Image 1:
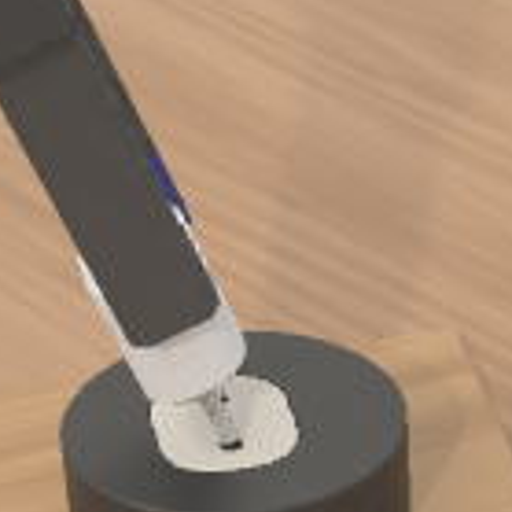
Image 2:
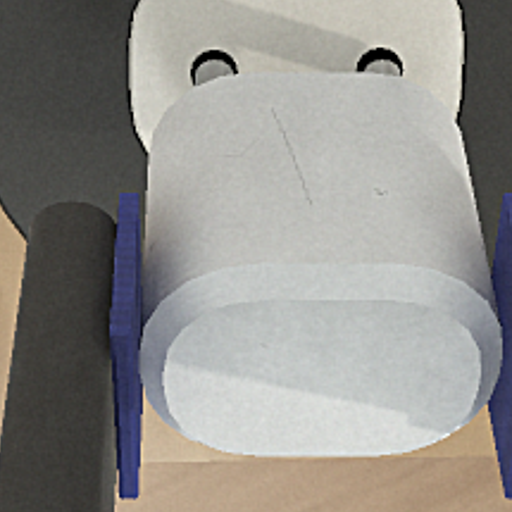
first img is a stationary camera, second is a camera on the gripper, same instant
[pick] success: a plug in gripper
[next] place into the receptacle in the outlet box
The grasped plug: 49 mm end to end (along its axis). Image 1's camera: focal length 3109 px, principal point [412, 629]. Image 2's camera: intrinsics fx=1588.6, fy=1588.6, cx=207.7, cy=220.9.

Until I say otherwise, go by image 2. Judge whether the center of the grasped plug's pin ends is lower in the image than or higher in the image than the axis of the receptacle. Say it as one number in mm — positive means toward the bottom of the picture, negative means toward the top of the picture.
0.0

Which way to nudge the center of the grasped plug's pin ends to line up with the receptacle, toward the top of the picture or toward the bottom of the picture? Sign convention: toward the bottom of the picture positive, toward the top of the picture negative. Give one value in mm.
0.0

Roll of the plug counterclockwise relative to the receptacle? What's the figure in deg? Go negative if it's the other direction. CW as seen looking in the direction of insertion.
0

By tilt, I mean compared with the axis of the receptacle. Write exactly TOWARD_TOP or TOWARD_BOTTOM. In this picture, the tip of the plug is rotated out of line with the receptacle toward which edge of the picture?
TOWARD_TOP

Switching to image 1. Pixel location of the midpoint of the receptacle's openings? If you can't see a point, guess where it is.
[223, 421]

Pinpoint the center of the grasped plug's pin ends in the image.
[223, 417]

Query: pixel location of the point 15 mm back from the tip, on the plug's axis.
[195, 365]

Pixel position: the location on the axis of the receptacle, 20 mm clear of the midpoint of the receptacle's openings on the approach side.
[217, 343]

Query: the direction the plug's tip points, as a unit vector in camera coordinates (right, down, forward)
[0.37, 0.72, 0.58]

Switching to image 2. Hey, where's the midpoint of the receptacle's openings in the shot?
[296, 71]

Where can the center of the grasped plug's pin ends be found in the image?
[297, 73]

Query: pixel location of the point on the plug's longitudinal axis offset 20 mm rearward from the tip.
[306, 181]

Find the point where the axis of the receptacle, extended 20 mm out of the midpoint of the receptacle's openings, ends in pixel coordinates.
[313, 118]

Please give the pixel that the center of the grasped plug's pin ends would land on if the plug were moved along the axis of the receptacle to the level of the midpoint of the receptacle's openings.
[297, 71]

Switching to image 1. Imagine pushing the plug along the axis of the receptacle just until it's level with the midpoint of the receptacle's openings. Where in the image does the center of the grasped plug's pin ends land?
[224, 421]
